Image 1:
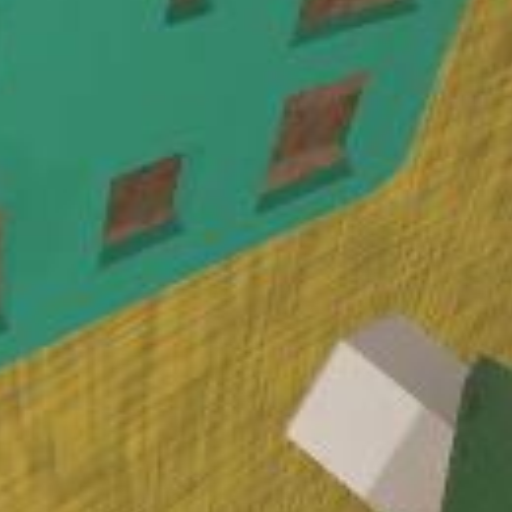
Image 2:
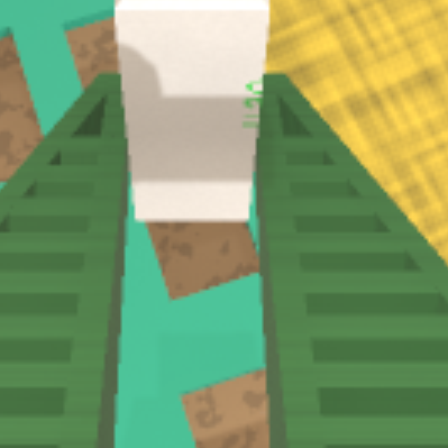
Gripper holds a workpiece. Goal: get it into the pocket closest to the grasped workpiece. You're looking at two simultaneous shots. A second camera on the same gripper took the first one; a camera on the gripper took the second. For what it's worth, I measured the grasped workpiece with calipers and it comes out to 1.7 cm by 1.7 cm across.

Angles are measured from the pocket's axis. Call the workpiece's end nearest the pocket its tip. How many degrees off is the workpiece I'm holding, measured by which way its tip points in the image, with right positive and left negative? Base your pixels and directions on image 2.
-1.6°
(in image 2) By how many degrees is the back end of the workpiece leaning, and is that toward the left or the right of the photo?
1.6°, toward the right.
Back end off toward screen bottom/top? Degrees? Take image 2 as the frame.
Toward screen top, 7.7°
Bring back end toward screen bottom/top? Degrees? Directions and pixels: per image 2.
Toward screen bottom, 7.7°
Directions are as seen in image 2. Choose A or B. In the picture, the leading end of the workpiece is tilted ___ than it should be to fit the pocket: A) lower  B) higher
A
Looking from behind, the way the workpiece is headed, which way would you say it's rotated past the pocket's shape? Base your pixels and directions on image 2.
Clockwise.
